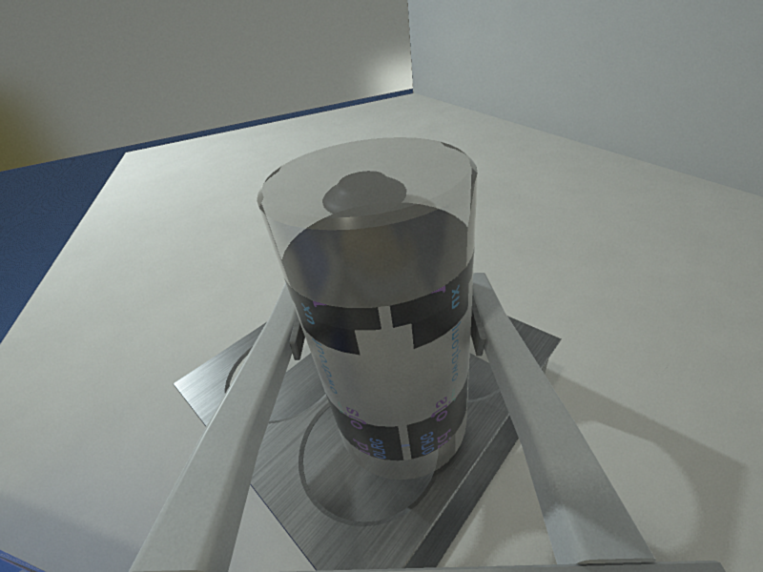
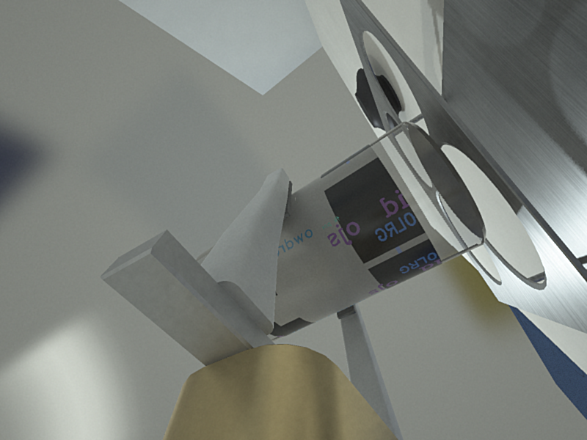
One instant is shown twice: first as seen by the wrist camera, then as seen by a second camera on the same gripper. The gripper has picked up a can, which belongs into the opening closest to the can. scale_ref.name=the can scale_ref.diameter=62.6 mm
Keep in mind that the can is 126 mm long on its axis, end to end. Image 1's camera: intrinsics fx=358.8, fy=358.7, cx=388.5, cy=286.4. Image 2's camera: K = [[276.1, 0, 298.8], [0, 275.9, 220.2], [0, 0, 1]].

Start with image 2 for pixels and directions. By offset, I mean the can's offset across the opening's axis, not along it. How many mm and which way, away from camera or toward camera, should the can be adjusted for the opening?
2 mm away from the camera.
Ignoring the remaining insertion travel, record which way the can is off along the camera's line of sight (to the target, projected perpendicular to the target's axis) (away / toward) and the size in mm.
Toward, 2 mm
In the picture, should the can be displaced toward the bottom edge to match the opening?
Yes
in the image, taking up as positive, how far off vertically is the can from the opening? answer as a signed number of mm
+20 mm
